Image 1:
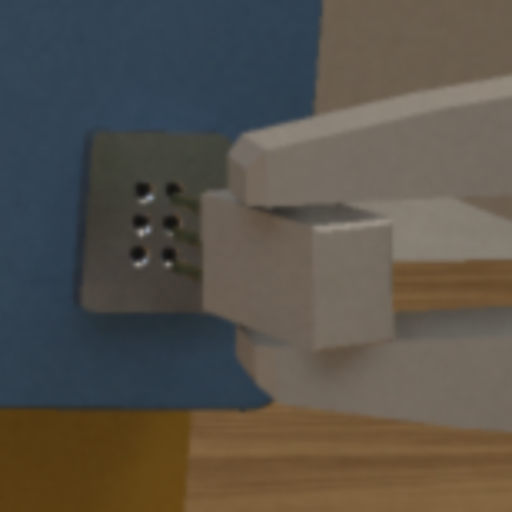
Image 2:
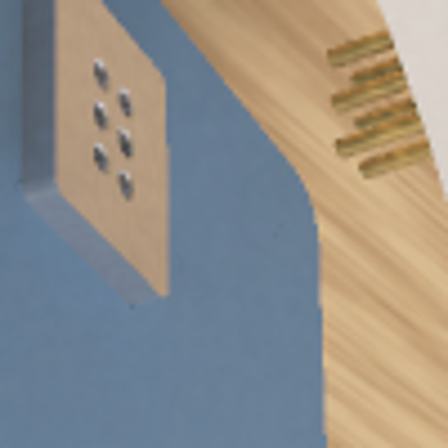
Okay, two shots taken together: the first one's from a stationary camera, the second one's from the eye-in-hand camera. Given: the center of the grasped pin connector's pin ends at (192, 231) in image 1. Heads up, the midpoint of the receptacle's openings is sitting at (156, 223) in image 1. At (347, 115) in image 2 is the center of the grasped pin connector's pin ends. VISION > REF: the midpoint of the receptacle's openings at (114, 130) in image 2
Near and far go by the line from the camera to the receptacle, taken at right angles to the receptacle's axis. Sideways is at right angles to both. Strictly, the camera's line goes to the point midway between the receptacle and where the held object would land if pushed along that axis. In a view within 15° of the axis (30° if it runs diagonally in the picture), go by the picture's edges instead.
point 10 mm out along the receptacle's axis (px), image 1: (207, 244)
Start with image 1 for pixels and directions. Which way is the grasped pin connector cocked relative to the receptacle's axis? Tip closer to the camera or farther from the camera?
closer
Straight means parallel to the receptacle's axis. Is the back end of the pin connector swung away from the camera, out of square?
Yes
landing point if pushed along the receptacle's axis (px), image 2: (135, 174)
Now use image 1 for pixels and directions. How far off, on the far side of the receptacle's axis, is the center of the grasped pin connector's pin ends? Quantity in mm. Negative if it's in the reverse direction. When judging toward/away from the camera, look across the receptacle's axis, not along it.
-3
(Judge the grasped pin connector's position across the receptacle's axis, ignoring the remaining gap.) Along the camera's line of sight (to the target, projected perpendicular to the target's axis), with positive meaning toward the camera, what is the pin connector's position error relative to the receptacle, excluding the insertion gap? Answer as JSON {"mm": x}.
{"mm": 3}
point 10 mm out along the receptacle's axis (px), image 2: (288, 80)
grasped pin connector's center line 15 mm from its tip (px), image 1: (294, 265)
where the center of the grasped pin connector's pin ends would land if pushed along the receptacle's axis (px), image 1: (131, 206)
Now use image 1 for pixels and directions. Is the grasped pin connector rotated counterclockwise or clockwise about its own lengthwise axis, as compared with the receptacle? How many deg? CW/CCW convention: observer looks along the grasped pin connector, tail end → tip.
6° counterclockwise
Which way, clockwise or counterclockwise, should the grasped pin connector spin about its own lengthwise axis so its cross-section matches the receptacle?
clockwise
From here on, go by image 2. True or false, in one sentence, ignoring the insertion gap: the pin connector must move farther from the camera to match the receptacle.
False, it must not move farther from the camera.
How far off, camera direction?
1 mm too far from the camera.
